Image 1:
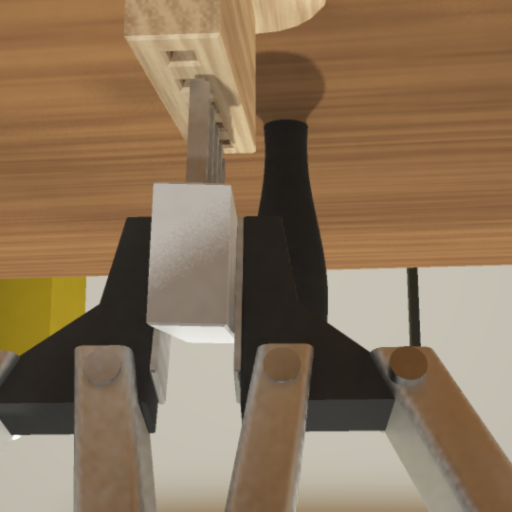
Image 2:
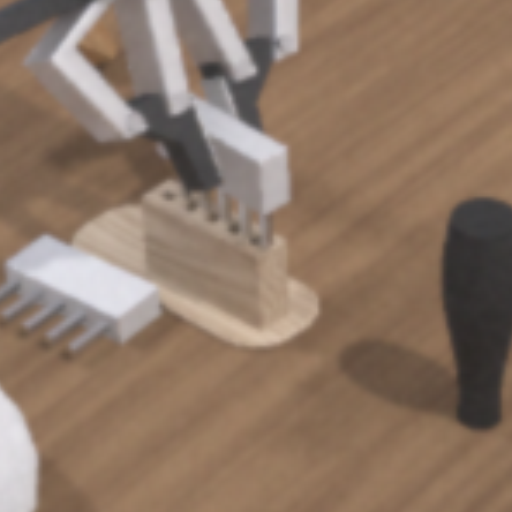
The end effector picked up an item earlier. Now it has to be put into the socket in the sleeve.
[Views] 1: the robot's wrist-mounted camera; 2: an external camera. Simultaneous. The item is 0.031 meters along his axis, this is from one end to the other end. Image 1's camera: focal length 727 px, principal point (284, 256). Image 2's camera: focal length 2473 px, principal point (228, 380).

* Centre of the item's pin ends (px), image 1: (210, 127)
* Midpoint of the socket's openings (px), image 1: (203, 108)
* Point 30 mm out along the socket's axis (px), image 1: (201, 320)
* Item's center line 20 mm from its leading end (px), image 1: (205, 261)
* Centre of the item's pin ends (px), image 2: (226, 220)
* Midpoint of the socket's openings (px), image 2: (212, 217)
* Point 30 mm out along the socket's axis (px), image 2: (206, 121)
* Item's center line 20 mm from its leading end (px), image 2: (221, 157)
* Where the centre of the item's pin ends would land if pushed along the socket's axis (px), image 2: (226, 223)
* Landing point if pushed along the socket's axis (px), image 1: (210, 120)

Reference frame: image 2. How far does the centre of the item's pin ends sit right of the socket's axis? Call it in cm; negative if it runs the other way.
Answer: +0.36

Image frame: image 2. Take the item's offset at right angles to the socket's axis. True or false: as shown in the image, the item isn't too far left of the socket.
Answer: True

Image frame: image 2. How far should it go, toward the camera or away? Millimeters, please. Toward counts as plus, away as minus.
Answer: -3.3 mm

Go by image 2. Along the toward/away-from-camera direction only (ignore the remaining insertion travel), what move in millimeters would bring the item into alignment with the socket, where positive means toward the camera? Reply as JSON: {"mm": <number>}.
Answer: {"mm": -3.3}

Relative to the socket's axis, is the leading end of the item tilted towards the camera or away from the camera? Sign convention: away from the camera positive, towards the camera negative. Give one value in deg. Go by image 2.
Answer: +1

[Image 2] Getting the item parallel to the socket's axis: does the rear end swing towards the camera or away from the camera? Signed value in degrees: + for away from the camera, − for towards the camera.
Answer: +1

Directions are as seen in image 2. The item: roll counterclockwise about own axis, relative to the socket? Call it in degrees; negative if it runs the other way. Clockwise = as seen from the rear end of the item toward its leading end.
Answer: -4

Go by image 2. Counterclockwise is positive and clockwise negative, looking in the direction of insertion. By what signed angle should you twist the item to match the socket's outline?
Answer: +4°

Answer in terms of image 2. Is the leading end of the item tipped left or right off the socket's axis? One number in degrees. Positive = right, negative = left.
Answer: +1
